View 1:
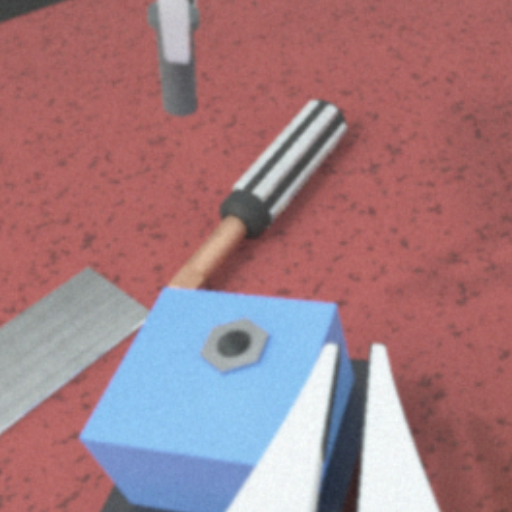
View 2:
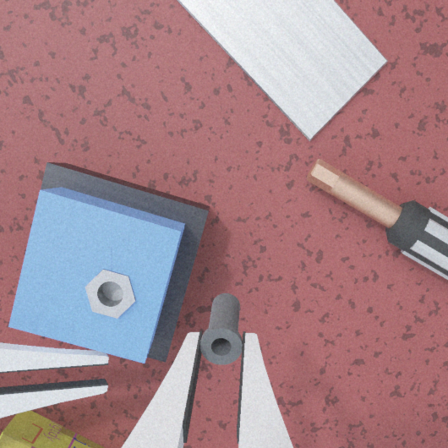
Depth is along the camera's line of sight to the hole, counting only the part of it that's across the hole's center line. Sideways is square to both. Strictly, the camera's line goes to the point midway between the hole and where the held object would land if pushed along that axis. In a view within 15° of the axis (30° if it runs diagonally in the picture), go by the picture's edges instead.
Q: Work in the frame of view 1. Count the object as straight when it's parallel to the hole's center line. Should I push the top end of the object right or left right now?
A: Left
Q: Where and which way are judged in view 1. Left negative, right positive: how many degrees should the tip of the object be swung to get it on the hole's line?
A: 13°
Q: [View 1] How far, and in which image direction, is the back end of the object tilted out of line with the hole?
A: 13° to the right
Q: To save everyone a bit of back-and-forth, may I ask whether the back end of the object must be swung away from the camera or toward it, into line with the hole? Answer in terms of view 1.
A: Away
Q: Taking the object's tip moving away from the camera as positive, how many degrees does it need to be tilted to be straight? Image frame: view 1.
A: -9°
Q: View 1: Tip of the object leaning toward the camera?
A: No
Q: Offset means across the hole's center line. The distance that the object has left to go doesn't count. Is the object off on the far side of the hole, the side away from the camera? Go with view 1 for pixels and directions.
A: Yes
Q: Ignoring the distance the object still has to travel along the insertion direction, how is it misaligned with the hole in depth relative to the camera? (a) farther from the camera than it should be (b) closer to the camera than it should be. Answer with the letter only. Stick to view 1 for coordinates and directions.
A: a
